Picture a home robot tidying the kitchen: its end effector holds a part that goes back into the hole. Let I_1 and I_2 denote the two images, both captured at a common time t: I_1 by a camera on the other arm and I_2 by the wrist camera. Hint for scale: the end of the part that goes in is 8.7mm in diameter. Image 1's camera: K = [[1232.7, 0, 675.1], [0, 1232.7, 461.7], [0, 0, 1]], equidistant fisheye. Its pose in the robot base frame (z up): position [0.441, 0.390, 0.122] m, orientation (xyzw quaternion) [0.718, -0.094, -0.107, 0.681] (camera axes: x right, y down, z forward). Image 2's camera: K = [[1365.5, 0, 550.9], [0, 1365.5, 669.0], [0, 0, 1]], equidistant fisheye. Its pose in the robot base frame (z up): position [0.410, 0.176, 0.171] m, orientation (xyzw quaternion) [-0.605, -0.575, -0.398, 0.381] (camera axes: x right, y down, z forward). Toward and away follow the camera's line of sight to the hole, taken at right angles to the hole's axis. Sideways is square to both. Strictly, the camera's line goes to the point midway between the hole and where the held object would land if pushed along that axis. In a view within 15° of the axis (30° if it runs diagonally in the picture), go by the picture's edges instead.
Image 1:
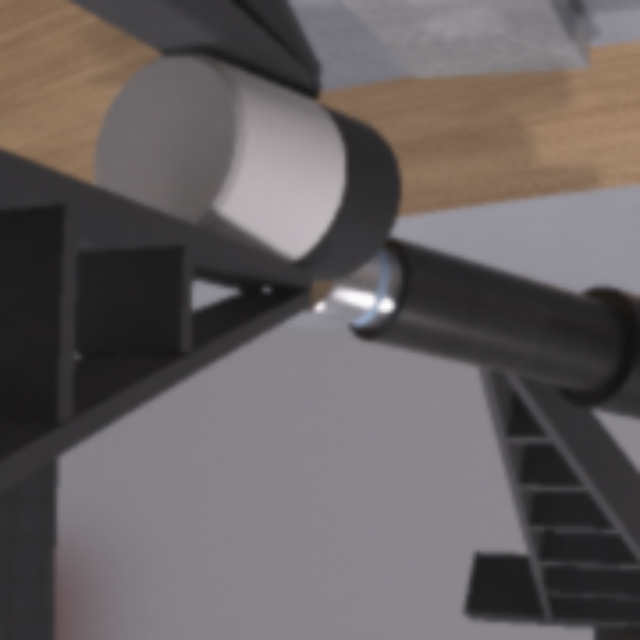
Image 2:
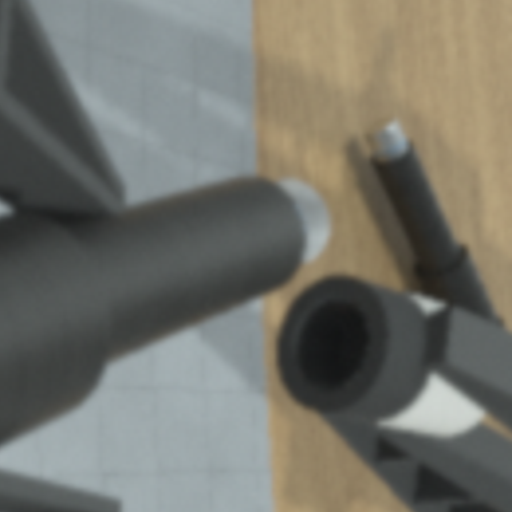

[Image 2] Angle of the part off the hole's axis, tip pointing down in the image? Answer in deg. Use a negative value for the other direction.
-18
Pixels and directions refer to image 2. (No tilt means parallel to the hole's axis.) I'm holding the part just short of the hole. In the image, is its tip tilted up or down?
Up
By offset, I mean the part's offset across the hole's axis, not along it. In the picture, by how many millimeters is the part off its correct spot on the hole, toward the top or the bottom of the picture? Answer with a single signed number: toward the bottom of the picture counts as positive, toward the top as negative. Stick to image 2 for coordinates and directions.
-11 mm
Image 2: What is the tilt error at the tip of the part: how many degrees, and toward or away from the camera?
17° away from the camera
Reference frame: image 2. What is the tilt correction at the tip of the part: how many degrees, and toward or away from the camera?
17° toward the camera
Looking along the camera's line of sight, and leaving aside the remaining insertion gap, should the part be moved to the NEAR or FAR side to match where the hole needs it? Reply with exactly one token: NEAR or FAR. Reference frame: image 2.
FAR
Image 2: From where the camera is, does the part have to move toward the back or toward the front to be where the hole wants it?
back
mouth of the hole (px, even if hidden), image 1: (329, 198)
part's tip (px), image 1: (314, 272)
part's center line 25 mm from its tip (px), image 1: (491, 318)
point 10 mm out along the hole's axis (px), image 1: (383, 215)
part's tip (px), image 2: (291, 222)
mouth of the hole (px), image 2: (330, 343)
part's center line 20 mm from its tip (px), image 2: (184, 258)
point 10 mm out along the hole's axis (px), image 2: (270, 328)
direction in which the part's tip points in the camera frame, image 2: [0.30, -0.44, 0.85]
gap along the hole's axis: 13 mm
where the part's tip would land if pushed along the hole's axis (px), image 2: (366, 248)
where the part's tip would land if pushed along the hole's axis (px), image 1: (242, 257)
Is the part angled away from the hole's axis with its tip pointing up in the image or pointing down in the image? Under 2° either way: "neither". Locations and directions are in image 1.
neither
